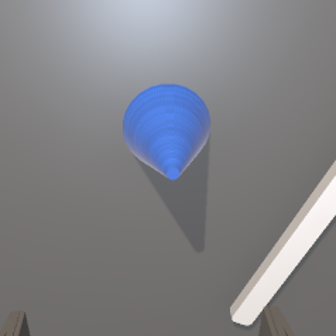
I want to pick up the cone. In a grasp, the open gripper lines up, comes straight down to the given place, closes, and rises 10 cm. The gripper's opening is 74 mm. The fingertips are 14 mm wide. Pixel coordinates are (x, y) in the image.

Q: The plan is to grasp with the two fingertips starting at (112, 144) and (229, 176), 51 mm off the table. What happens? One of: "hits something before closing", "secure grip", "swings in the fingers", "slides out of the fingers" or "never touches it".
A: secure grip
